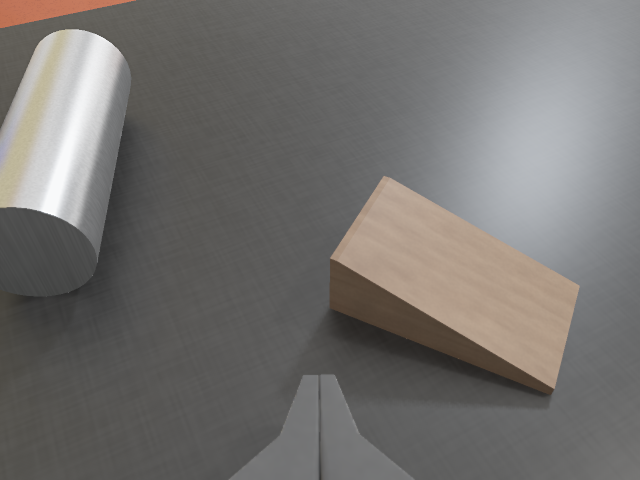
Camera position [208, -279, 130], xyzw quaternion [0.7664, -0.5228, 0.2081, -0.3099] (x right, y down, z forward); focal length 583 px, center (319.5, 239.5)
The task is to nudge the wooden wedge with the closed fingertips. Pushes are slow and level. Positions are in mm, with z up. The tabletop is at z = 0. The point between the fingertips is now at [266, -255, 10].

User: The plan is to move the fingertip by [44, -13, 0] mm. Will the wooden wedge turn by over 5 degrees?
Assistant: No.
